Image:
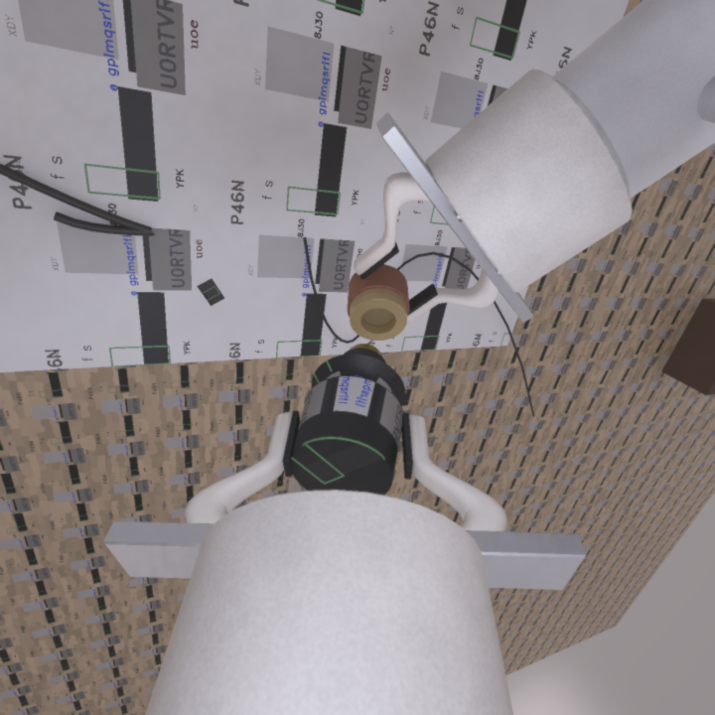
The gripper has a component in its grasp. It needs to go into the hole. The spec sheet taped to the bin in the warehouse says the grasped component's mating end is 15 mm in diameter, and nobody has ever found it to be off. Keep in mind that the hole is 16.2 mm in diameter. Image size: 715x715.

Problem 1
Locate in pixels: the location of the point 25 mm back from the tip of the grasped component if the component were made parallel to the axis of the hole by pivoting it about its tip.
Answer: [363, 408]
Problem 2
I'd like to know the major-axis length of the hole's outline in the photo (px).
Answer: 35
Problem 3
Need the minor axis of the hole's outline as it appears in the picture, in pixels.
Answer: 26
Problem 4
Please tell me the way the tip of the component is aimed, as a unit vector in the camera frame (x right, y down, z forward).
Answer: [0.14, -0.62, 0.77]
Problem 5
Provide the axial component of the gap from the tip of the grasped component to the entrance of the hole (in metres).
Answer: 0.0267
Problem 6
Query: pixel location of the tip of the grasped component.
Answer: [364, 357]
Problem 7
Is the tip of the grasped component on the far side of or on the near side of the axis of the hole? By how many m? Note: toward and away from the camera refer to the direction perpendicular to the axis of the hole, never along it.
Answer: 0.0051 m to the near side
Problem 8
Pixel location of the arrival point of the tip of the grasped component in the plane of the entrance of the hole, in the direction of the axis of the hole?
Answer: [365, 313]
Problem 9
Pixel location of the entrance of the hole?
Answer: [378, 321]
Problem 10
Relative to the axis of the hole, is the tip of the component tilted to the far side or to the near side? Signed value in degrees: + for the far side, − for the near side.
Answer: 10
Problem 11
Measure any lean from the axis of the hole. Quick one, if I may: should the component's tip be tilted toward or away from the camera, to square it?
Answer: Toward
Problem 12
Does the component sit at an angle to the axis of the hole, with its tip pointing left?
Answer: No
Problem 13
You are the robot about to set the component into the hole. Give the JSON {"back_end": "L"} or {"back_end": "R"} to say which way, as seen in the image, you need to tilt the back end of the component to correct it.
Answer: {"back_end": "R"}
